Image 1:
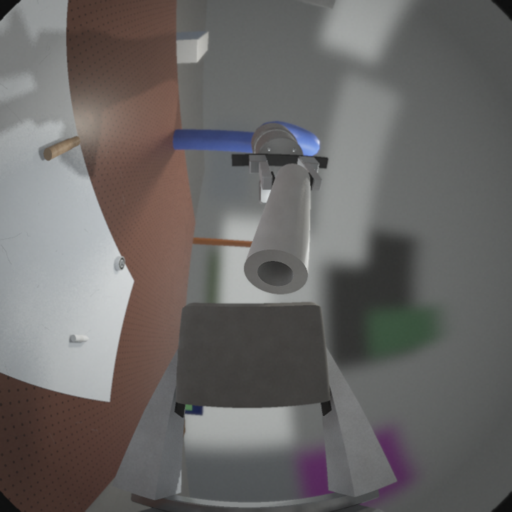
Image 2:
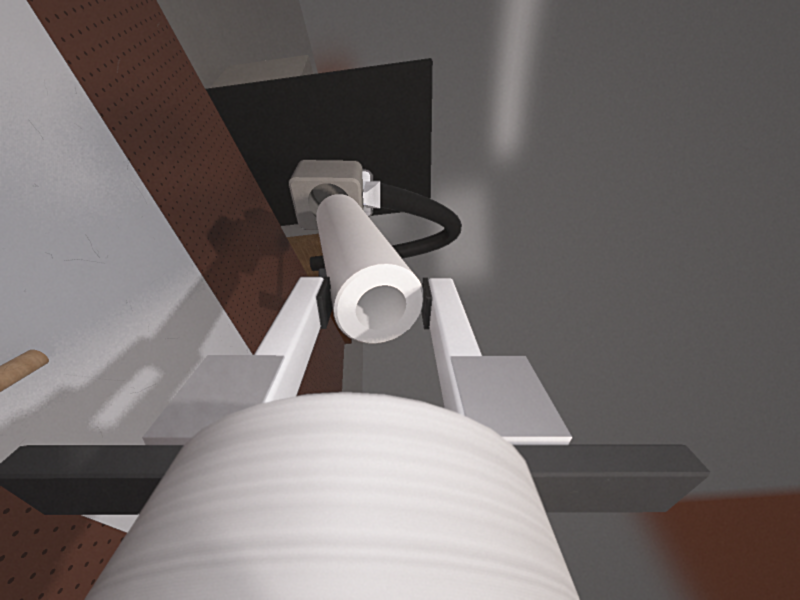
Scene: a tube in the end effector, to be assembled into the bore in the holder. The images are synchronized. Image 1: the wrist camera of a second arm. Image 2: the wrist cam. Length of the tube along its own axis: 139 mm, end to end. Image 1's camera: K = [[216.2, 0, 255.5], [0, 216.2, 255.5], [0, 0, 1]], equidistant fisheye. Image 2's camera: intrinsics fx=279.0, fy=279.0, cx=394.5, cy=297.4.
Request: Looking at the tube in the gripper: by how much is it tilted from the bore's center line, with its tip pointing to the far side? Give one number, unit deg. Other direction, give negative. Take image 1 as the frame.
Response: -15.7
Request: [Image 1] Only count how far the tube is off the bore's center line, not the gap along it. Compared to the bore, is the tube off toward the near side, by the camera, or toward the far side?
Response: Toward the far side, 2.6 mm.
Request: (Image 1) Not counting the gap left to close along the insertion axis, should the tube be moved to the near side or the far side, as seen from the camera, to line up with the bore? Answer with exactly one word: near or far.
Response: near
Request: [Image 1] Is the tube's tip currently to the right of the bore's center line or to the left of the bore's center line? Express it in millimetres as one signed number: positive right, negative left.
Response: 11.1
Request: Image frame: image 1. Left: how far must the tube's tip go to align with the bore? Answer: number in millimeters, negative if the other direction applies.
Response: 11.1
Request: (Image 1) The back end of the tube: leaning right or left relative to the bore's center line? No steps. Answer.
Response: Right
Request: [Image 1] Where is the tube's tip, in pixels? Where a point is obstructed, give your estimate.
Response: (275, 274)
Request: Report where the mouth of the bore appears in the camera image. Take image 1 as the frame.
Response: (256, 319)
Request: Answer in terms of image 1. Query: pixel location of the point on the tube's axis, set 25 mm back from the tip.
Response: (280, 246)
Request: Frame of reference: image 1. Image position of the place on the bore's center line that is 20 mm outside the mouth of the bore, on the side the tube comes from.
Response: (255, 283)
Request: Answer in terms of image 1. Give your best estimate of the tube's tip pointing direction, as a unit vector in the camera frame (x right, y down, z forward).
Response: [-0.21, 0.67, -0.71]
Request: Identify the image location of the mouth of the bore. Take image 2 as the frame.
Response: (329, 204)
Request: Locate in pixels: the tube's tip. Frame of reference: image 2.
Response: (340, 218)
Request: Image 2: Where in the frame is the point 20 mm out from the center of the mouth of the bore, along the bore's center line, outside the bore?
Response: (327, 216)
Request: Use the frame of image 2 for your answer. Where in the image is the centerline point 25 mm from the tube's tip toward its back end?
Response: (344, 226)
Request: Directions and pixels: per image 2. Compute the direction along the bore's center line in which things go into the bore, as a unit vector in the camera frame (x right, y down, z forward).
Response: [-0.05, -0.71, 0.70]
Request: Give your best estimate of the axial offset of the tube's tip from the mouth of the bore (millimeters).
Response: 26.4 mm
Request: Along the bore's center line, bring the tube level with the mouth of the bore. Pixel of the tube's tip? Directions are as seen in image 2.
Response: (342, 202)
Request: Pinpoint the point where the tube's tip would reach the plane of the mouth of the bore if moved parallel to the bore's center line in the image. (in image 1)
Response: (278, 319)
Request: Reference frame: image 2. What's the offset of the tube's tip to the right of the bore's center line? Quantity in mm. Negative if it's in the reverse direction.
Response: 10.2
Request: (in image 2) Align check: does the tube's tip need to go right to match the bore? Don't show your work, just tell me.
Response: No
